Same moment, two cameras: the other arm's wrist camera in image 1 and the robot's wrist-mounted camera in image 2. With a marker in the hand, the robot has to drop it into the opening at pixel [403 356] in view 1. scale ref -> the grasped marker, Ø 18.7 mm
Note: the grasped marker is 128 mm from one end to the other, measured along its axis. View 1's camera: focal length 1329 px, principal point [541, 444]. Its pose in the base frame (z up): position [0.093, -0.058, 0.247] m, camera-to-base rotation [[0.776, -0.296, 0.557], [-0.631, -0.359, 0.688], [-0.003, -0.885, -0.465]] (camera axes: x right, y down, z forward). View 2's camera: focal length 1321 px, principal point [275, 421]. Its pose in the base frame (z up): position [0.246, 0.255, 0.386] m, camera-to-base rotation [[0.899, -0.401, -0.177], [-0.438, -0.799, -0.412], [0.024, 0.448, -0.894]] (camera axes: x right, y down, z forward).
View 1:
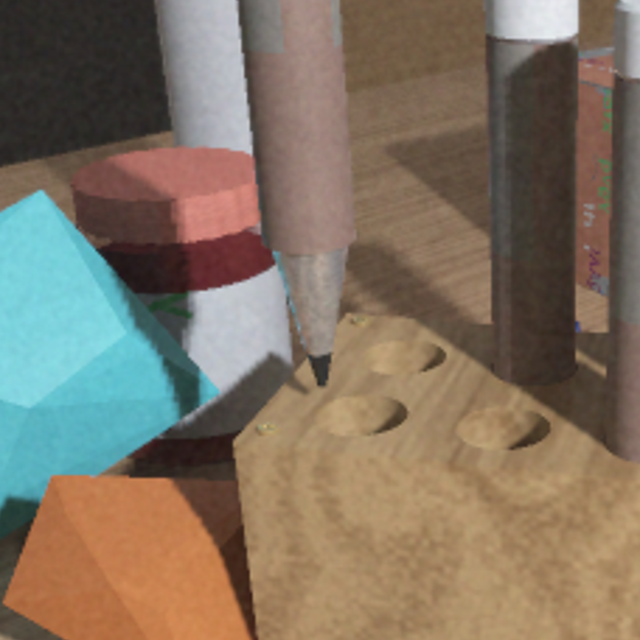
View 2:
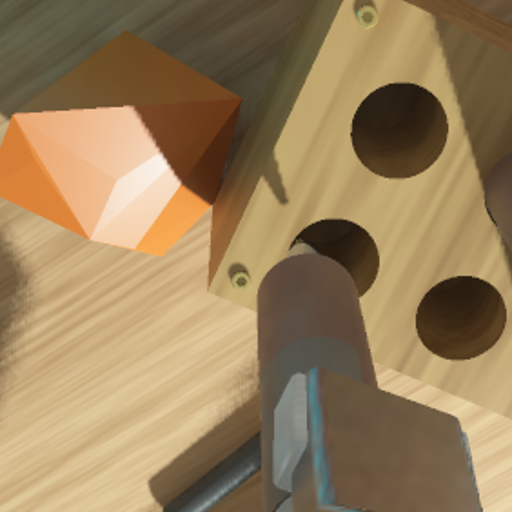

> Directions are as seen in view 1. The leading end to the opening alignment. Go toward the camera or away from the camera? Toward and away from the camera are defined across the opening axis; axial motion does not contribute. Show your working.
View 1: leading end at [322, 385], opening at [403, 356]
View 2: leading end at [300, 243], opening at [399, 131]
Let g be the gap along the axis, d the offset away from view 1's camera, and s the offset to the right in view 1
s ≈ -18.2 mm
In view 1 it looks -5.3 mm out along the axis: 0.92 g + 0.4 d + 0.01 s = -5.3
In view 2 it looks 12.1 mm out along the axis: 0.27 g - 0.84 d + 0.48 s = 12.1
Solving: g = 4.6 mm, d = -23.3 mm
Final answer: Away

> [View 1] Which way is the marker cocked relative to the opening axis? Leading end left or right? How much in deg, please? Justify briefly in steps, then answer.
Leading end at [322, 385]
50 mm back along its center line: [301, 154]
If it were straight, that would be at [301, 154]
The difference has a component of 0.0 px right
At about 5.21 px/mm, that's 0.0 / 5.21 = 0.0 mm
Its back end leans asin(0.0 / 50) = 0° that way
Final answer: 0 degrees
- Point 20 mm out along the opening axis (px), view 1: [399, 275]
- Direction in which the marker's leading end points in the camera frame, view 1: [0.00, 0.89, 0.47]
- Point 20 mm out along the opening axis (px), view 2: [411, 158]
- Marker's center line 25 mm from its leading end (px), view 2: [305, 286]
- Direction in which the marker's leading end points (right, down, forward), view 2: [-0.02, -0.45, 0.89]
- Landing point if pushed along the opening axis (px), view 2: [299, 235]
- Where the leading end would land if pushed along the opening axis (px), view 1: [324, 406]

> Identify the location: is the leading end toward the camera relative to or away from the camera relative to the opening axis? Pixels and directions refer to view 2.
Away

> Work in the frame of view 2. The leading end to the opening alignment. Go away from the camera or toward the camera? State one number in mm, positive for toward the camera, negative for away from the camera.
15.7
